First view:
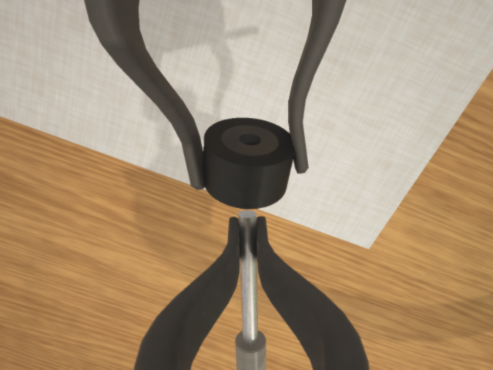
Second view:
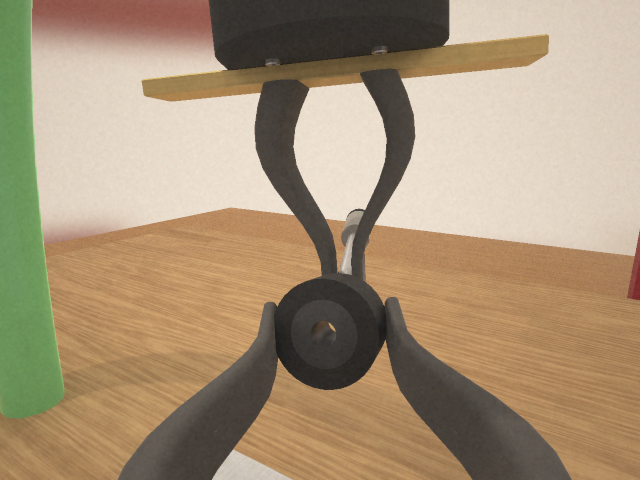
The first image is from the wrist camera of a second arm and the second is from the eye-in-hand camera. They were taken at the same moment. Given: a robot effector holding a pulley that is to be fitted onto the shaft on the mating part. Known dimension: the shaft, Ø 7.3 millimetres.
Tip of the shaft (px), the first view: (247, 213)
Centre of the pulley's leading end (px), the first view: (245, 181)
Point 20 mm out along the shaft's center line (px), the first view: (246, 165)
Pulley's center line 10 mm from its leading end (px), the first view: (247, 160)
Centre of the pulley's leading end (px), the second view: (339, 321)
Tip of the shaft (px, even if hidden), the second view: (341, 297)
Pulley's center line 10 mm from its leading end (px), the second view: (331, 327)
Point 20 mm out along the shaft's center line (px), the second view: (334, 326)
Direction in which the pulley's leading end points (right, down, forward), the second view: [0.29, -0.01, 0.96]
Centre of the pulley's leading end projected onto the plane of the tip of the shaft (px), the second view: (343, 303)
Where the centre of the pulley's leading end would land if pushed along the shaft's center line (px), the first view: (245, 211)

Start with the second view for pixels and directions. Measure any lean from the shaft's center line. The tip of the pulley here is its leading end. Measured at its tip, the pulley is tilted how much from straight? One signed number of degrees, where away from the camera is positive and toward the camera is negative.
+17°

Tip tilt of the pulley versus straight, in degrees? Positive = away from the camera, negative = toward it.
+17°

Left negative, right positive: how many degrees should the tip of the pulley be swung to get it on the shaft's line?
-11°

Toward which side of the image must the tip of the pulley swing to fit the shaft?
Left

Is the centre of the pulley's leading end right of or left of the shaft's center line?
Right

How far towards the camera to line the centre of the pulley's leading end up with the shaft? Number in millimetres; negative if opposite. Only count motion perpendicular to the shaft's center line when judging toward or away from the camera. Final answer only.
2.1

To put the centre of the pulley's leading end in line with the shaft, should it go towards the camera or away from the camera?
Towards
